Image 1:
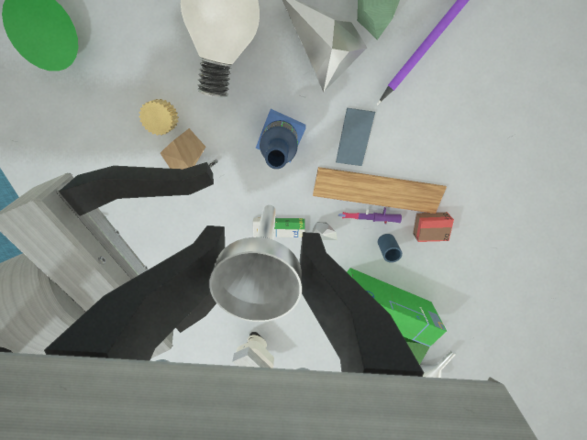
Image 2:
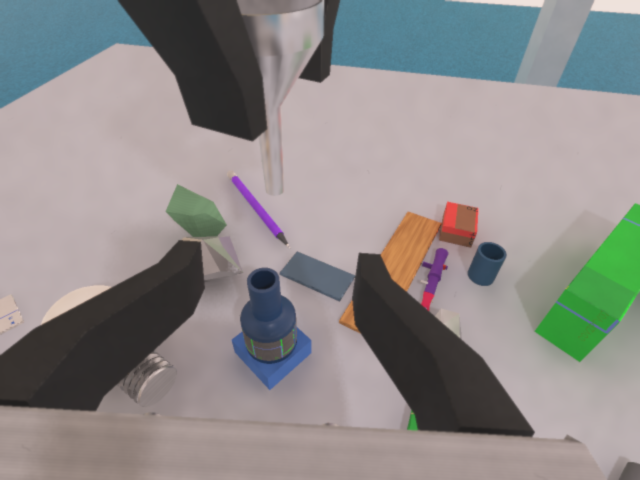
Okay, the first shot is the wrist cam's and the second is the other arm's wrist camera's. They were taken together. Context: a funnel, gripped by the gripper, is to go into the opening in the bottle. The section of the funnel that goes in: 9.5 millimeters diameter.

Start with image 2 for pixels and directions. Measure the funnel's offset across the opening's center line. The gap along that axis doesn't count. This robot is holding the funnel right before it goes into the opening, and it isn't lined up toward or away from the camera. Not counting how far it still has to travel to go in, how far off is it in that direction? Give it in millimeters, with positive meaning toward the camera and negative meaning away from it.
+6.5 mm

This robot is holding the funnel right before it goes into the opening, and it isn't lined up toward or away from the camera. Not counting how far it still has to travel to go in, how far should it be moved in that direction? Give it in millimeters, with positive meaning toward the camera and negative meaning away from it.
-6.5 mm

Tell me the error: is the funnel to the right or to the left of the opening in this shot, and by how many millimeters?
To the right, 10.0 millimeters
